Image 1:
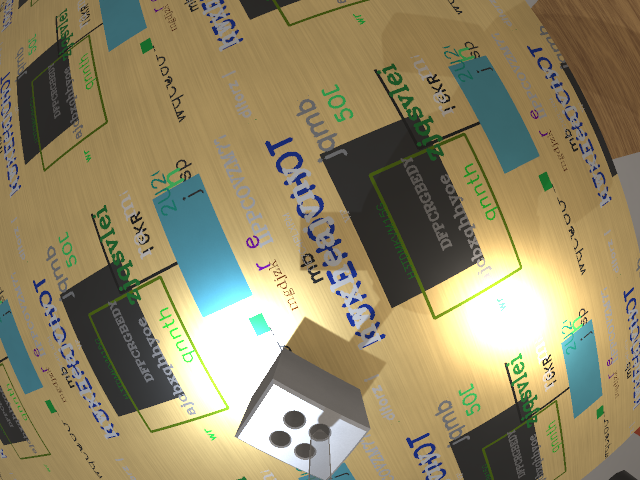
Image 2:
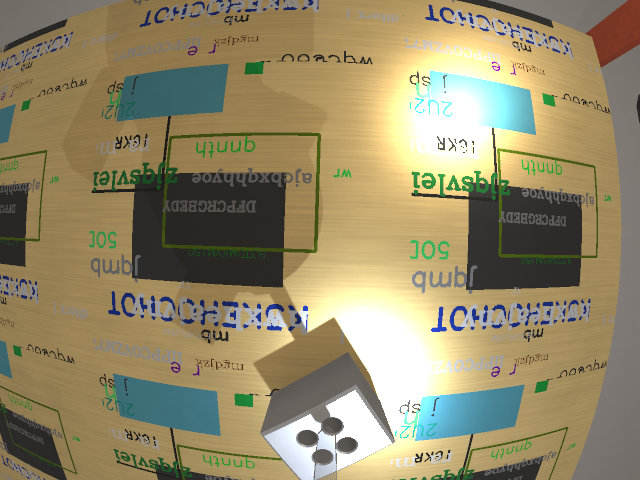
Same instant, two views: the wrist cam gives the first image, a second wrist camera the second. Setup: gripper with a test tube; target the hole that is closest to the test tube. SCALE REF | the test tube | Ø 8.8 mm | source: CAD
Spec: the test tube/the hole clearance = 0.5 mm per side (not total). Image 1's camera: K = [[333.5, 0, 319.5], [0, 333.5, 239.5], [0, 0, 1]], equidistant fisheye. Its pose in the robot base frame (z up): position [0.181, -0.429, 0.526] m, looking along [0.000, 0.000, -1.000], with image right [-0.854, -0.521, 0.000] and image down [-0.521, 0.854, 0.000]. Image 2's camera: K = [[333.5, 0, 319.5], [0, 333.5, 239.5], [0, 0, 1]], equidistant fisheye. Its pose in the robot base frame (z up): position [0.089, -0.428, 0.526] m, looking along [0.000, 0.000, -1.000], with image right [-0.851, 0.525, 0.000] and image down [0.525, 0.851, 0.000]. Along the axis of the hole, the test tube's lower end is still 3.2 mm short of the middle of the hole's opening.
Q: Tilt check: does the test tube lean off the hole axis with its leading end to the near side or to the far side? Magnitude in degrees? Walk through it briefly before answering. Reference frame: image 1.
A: If it were straight, the test tube would be seen about 33° from end-on
It's seen about 31° from end-on
Its back end leans 33 - 31 = 2° to the near side, so its leading end points to the far side
So: Far side, 2°

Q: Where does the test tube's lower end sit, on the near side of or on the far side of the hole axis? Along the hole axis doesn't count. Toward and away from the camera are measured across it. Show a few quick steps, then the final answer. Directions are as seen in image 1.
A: Image 1: leading end at (319, 431), hole at (319, 432)
Image 2: leading end at (327, 427), hole at (332, 426)
Let g be the gap along the axis, d the offset away from image 1's camera, and s the offset to the right in image 1
s ≈ 0.0 mm
In image 1 it looks -0.7 mm out along the axis: 0.55 g + 0.84 d = -0.7
In image 2 it looks -2.6 mm across the axis (right is positive): 0.86 d + 0.51 s = -2.6
Solving: g = 3.3 mm, d = -3.0 mm
So: Near side
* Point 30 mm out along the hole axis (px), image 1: (319, 469)
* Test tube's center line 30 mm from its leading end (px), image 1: (319, 466)
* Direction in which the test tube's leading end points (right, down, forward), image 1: [0.00, 0.04, 1.00]
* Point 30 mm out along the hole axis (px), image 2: (334, 462)
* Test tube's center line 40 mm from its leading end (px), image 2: (325, 478)
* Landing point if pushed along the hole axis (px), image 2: (326, 424)
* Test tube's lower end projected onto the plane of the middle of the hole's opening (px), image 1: (319, 427)

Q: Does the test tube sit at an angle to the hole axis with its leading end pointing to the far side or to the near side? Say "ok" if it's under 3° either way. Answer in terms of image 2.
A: ok
